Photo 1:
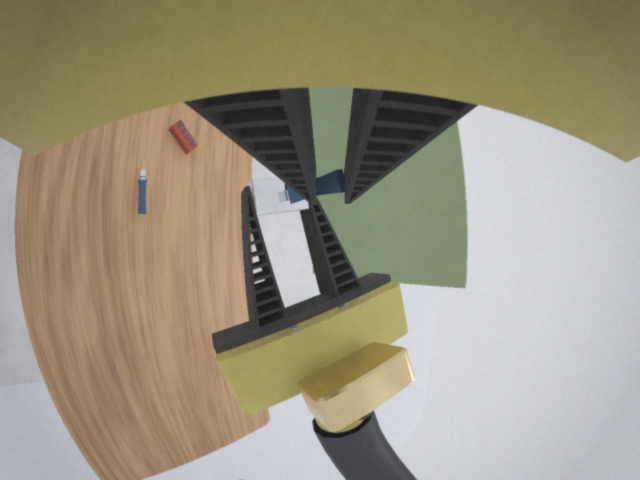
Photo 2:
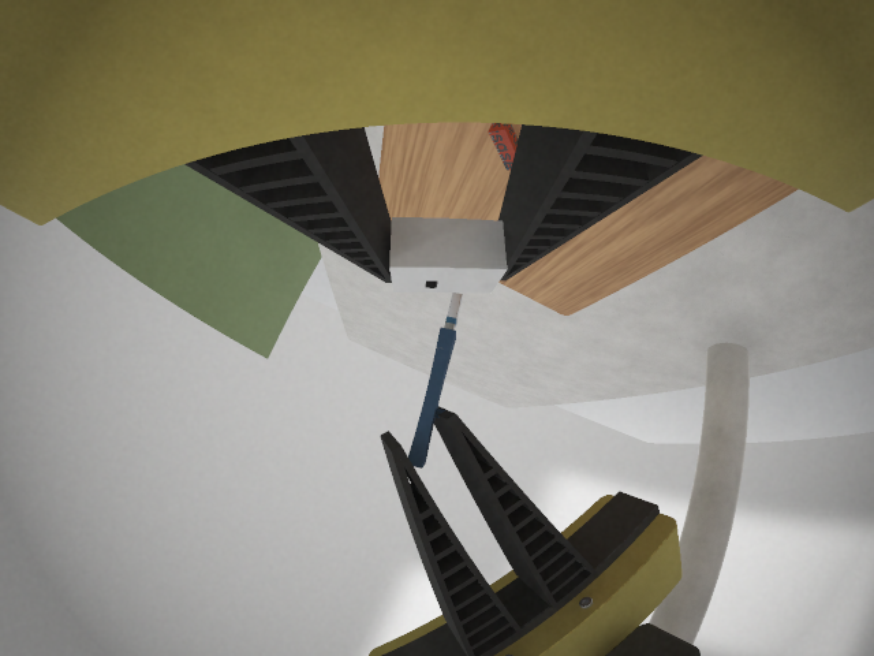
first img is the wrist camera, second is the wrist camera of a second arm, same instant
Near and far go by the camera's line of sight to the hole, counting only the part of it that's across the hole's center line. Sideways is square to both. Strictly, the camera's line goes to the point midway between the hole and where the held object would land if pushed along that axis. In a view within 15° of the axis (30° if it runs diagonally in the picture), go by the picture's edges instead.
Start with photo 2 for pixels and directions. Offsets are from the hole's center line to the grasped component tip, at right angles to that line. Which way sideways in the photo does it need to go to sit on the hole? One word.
left

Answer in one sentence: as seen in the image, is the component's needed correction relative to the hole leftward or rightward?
Its needed correction is leftward.

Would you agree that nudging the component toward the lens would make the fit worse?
Yes

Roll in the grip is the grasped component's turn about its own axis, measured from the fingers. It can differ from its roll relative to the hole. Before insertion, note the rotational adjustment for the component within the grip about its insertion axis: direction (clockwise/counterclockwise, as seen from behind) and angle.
Clockwise, 19°

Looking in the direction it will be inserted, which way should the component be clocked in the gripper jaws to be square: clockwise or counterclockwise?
Clockwise

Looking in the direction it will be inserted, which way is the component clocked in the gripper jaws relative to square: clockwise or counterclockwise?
Counterclockwise

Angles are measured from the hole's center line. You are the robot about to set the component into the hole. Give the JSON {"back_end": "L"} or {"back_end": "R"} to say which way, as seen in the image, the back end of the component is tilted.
{"back_end": "L"}

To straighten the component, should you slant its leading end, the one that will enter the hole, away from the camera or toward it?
toward
